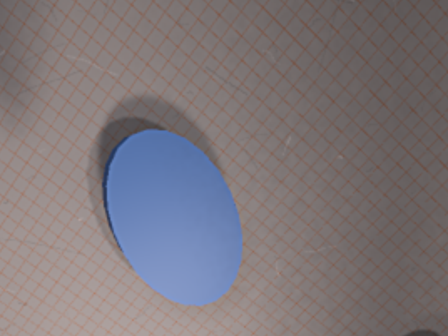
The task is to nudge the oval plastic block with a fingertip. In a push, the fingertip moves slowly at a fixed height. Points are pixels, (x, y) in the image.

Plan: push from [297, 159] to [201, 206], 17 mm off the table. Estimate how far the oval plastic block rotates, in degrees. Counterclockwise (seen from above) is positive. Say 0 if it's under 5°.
0
